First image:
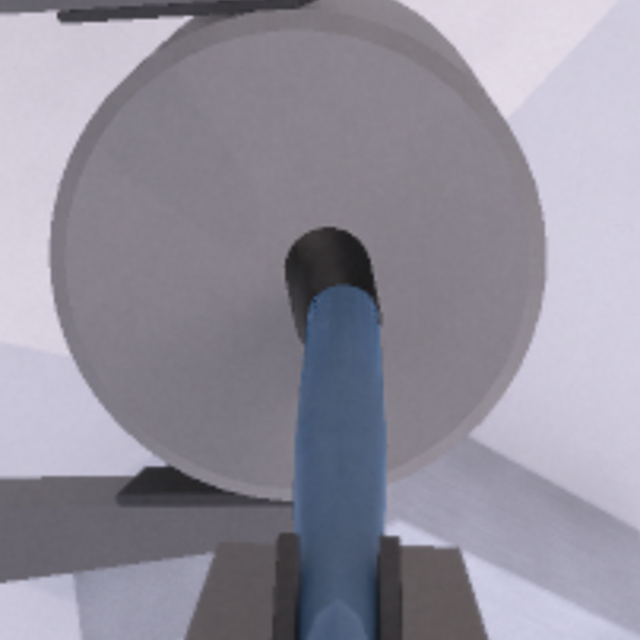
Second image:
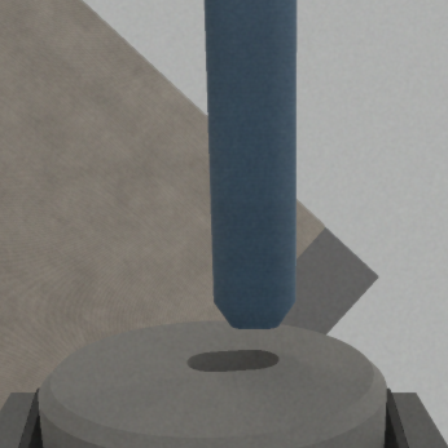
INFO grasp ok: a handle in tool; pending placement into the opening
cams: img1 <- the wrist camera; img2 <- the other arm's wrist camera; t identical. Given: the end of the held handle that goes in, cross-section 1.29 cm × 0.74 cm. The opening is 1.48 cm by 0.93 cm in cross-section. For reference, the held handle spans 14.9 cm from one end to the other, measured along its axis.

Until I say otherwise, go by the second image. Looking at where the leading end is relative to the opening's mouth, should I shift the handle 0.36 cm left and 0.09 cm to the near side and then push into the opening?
Not yet. Turn the handle 12° counterclockwise, as seen from its tail end. Then make that move, and guide it straight in.
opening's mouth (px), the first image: (333, 295)
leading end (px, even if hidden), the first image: (342, 338)
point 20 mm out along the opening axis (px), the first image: (332, 334)
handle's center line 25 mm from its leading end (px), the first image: (341, 394)
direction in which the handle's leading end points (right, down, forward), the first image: [0.01, -0.29, 0.96]
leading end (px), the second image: (254, 324)
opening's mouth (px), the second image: (233, 360)
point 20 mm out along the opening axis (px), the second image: (230, 236)
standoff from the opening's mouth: 0.56 cm
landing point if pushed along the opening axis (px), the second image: (255, 358)
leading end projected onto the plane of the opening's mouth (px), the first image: (342, 327)
